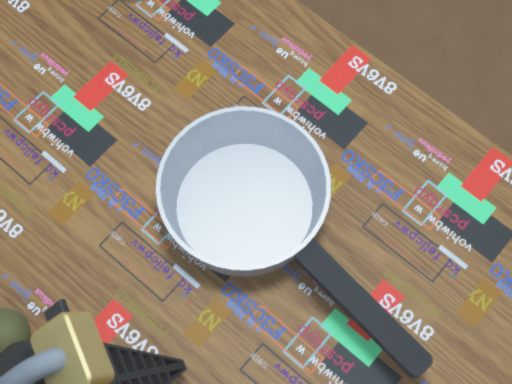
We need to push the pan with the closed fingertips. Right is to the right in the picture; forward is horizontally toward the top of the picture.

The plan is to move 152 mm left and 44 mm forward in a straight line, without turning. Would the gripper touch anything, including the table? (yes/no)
yes
